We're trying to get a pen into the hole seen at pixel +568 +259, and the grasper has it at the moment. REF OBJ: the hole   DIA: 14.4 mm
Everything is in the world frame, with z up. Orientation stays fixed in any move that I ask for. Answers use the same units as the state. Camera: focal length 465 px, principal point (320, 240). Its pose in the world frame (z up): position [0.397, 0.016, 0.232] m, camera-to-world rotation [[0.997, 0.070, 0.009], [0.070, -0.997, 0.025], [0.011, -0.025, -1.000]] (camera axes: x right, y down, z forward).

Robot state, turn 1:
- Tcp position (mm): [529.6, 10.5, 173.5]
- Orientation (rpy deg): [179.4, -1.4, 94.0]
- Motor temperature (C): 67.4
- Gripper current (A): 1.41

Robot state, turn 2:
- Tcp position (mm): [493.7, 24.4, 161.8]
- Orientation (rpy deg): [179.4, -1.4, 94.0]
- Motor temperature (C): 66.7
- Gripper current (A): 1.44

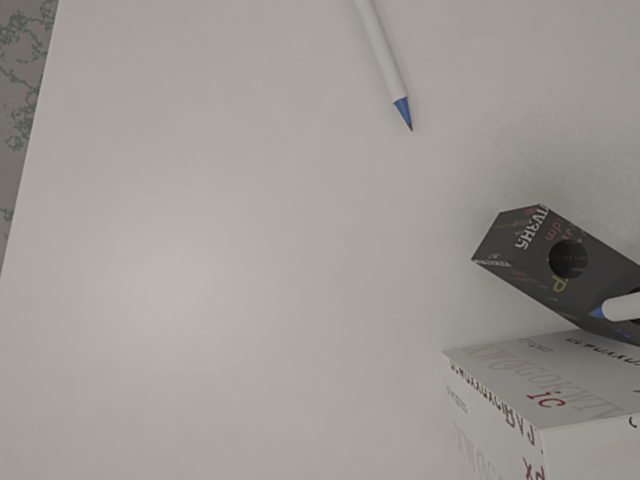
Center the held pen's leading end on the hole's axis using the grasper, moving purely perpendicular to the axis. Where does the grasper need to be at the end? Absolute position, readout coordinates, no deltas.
[486.3, 43.6, 161.8]
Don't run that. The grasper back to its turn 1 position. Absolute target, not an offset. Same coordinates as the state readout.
[529.6, 10.5, 173.5]
